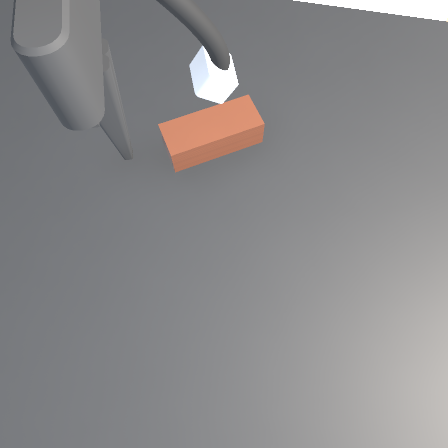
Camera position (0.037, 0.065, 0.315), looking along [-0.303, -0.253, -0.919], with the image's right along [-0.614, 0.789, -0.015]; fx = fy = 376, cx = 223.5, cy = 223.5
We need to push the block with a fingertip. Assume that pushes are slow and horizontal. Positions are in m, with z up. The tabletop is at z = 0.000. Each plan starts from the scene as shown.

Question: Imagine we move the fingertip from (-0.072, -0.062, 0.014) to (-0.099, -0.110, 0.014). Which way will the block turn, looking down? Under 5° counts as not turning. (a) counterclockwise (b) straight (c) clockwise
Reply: c

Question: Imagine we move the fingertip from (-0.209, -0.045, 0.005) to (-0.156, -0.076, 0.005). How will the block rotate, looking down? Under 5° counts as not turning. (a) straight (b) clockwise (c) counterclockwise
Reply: a

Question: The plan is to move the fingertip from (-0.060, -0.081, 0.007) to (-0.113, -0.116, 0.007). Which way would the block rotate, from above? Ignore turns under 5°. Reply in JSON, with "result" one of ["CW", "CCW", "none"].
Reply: {"result": "CW"}

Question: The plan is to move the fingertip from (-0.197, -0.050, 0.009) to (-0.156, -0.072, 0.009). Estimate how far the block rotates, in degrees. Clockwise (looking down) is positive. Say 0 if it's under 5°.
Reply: 0

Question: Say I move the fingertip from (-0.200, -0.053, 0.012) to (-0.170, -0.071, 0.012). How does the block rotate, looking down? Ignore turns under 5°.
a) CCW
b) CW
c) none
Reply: c

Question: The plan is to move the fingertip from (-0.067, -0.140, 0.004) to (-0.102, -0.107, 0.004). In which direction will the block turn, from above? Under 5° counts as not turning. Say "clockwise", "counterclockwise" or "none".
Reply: none

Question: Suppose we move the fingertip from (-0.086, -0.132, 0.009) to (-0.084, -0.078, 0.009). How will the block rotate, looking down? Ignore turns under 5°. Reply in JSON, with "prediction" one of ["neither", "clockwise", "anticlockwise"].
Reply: {"prediction": "anticlockwise"}

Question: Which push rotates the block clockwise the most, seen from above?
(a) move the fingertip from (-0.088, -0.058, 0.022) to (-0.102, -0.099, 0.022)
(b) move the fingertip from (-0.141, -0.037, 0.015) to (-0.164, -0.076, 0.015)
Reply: (a)

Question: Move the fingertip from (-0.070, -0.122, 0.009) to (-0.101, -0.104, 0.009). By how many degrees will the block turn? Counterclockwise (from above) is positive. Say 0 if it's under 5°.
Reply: 0
